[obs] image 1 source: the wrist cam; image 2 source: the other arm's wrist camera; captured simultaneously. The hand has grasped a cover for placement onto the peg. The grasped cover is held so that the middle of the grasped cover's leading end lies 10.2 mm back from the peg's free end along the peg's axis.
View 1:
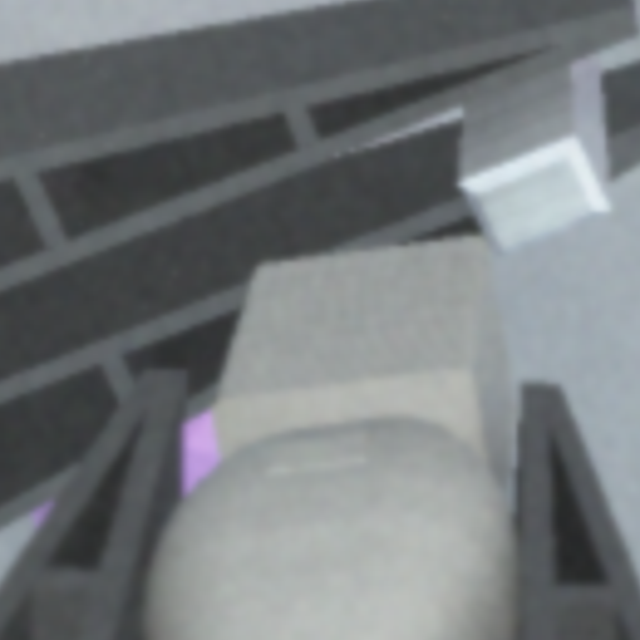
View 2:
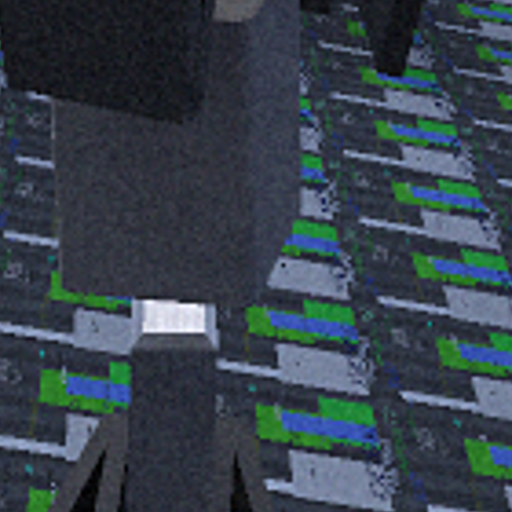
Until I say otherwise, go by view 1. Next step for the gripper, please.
Tilt the cover's back end 2 degrees to the right and 3 degrees further from the camera, pivoting on its leading end. Turn it 15 degrees anticlockwise, as seen from its back end. Move the cover 0.95 cm to the right and 0.52 cm nearer to the camera. Then slide it straight on.

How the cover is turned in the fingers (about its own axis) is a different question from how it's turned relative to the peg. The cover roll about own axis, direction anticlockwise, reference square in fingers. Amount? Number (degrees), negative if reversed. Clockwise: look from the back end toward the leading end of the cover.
12
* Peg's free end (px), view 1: (535, 203)
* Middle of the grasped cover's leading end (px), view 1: (386, 340)
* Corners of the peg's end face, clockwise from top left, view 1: (476, 194), (568, 156), (594, 211), (502, 249)
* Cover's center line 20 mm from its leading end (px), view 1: (356, 492)
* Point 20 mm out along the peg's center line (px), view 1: (538, 346)
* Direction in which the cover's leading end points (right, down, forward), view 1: [0.01, -0.23, 0.97]
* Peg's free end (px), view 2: (174, 310)
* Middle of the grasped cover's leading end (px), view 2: (185, 248)
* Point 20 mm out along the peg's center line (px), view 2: (182, 52)
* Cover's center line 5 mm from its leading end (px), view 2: (183, 179)
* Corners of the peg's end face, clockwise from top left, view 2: (144, 288), (204, 289), (205, 333), (143, 332)
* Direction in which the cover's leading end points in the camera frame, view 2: [0.01, 0.95, 0.31]
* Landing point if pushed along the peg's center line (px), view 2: (181, 385)
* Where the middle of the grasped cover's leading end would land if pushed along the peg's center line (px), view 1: (392, 268)
